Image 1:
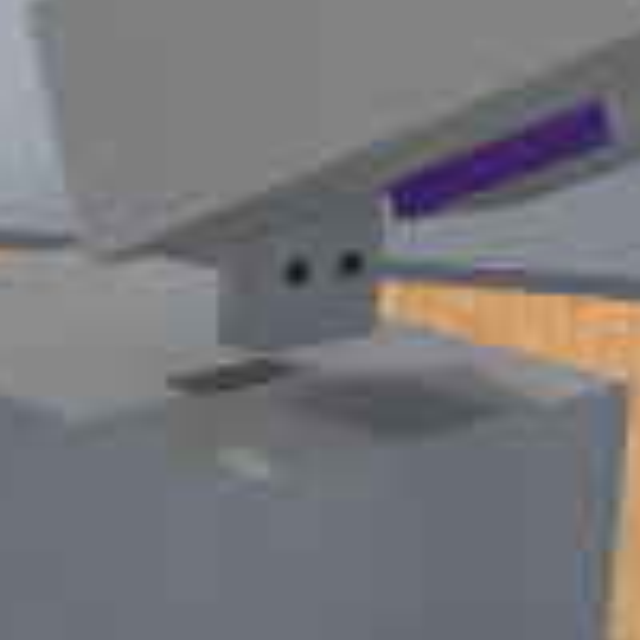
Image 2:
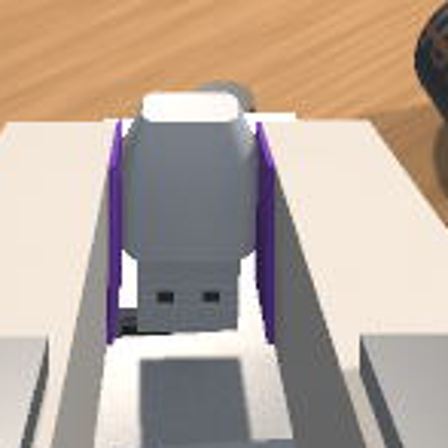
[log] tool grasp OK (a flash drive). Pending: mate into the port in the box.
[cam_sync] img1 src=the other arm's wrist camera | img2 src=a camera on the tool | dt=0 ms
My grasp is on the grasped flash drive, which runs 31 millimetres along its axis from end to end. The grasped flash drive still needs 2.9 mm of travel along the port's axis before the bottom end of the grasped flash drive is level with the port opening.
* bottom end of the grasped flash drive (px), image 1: (298, 338)
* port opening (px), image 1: (237, 374)
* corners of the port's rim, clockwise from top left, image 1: (155, 380), (272, 355), (318, 369), (200, 395)
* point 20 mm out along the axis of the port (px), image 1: (251, 103)
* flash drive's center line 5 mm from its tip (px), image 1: (301, 271)
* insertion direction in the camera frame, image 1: [-0.03, 0.97, 0.24]
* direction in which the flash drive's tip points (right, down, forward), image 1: [-0.03, 0.97, 0.24]
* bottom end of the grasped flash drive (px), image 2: (187, 318)
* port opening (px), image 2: (160, 320)
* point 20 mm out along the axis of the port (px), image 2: (160, 190)
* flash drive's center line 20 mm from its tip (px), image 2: (189, 185)
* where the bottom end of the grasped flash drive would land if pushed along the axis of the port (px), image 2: (187, 337)
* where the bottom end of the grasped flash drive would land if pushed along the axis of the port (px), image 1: (295, 377)

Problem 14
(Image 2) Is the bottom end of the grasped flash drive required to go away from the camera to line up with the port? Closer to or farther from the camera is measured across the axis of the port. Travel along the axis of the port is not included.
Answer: yes

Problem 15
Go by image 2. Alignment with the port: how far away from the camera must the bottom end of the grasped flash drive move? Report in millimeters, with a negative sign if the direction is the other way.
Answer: 2.7

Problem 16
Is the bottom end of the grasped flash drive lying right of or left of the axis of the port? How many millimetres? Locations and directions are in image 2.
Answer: 3.3 mm right
